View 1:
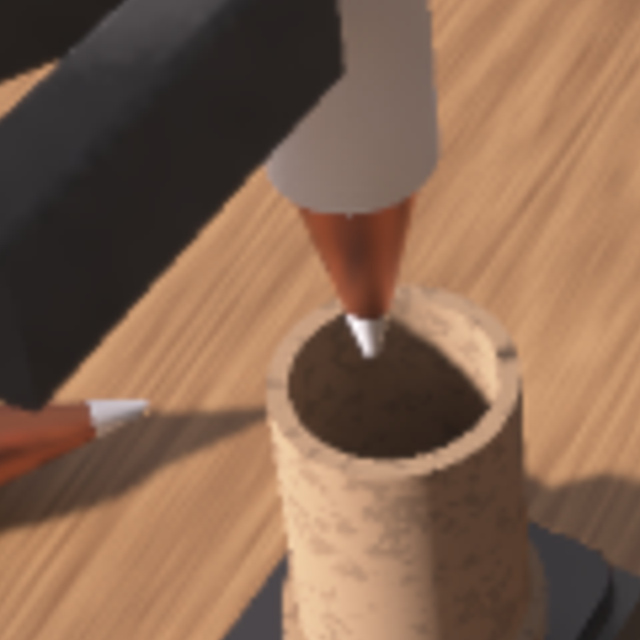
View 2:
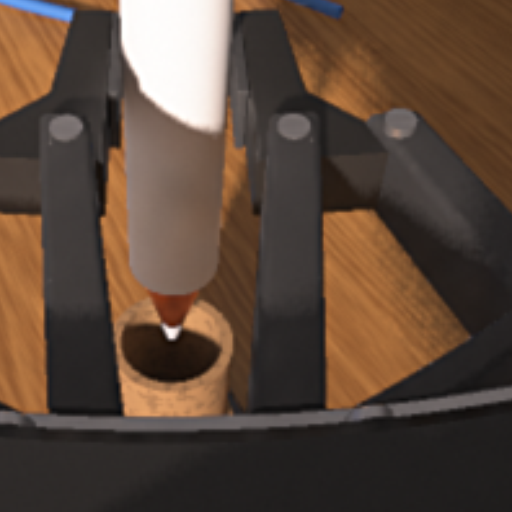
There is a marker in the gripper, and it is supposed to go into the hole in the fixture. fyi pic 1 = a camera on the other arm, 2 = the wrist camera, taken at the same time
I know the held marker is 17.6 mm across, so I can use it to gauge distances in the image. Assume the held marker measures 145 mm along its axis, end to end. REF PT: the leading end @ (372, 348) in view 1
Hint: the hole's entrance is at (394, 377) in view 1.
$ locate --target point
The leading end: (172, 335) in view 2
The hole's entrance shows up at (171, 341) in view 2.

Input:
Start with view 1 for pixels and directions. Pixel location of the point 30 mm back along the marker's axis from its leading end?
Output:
(351, 149)

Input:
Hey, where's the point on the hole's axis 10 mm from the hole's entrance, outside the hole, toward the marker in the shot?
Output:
(388, 316)

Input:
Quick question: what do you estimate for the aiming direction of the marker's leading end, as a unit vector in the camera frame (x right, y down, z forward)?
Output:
[-0.02, 0.73, 0.68]

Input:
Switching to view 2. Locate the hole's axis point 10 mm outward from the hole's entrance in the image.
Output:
(171, 319)

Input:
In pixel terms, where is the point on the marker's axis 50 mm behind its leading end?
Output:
(174, 196)

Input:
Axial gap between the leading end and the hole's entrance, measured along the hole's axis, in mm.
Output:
6.7 mm

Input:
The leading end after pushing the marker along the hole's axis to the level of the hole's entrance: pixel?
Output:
(172, 350)

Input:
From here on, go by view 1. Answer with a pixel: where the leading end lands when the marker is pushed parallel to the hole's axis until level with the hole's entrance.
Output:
(376, 389)

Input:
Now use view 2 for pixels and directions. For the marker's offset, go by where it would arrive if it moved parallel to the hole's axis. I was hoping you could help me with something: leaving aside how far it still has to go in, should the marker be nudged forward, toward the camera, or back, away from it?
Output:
back

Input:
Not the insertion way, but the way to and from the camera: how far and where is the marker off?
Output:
2.5 mm too close to the camera

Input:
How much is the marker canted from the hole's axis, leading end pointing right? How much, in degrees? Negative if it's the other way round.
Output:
0
